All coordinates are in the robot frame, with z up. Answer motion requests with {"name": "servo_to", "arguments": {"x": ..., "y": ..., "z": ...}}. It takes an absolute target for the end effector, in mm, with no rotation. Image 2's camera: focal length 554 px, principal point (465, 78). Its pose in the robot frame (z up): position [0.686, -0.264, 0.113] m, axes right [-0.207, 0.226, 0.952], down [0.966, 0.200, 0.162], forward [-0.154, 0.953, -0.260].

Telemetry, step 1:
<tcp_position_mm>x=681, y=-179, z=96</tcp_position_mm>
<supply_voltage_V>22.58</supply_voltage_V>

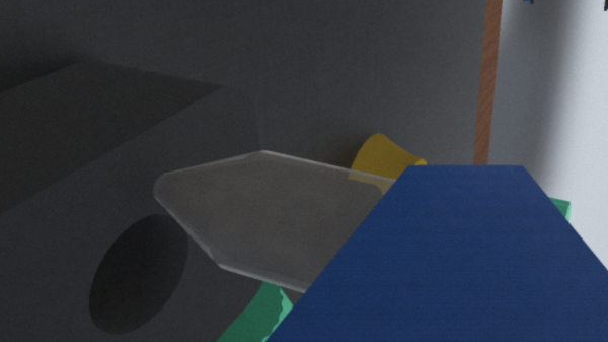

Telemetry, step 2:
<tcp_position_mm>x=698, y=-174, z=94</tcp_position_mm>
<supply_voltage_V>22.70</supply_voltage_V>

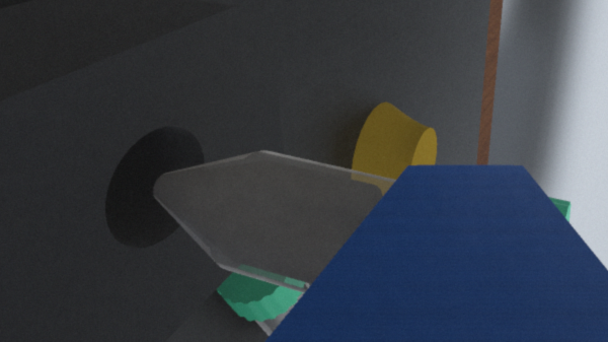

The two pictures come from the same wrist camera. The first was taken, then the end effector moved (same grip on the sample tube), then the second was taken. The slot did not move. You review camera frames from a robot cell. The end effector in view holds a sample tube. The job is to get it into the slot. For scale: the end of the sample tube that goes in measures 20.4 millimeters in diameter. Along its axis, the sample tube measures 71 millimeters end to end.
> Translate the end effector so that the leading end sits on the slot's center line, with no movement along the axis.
{"name": "servo_to", "arguments": {"x": 698, "y": -174, "z": 94}}
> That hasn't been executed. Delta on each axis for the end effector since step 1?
x=17, y=5, z=-2
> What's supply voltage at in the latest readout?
22.70 V
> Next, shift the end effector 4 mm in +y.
{"name": "servo_to", "arguments": {"x": 698, "y": -170, "z": 94}}
